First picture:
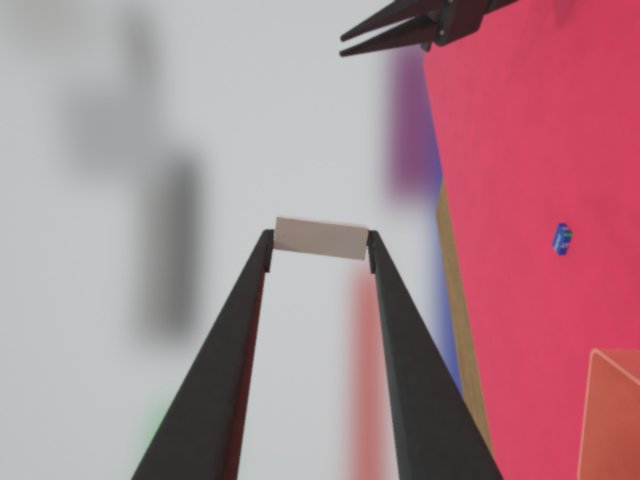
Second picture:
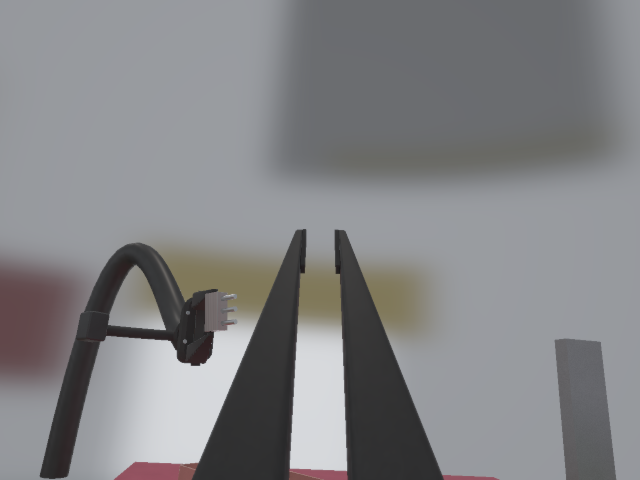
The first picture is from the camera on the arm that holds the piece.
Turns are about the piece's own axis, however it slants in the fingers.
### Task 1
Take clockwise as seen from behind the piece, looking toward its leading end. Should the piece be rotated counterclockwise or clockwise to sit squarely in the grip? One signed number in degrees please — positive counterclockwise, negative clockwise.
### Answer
+7
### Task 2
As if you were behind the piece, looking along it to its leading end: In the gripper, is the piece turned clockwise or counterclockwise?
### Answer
Clockwise
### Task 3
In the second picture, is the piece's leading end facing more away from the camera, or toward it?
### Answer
Toward
